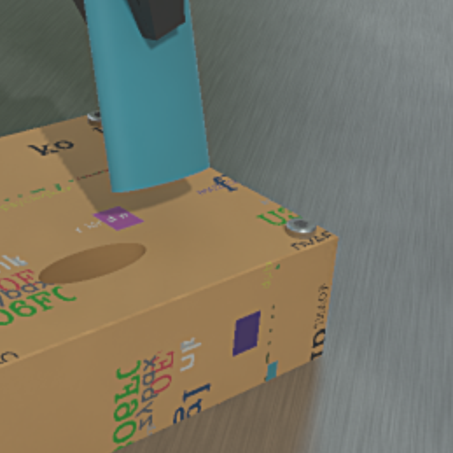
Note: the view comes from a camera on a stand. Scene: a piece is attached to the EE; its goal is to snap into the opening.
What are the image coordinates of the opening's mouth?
(93, 262)

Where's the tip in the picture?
(161, 178)

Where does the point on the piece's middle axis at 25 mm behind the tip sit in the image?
(144, 53)

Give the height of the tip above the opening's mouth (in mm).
10.0 mm

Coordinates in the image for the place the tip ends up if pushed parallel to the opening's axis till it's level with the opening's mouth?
(158, 222)

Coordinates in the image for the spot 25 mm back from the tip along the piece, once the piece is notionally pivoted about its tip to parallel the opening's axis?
(169, 59)

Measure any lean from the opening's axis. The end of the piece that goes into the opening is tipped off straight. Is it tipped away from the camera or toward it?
toward

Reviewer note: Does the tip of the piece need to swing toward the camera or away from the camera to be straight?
The tip needs to swing 14.5° away from the camera.

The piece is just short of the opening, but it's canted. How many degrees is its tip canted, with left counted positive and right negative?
-11.0°

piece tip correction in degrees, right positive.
-11.0

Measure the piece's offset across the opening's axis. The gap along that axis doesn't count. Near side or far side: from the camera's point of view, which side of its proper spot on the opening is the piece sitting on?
Far side

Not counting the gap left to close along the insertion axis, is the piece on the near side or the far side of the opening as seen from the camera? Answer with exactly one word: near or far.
far
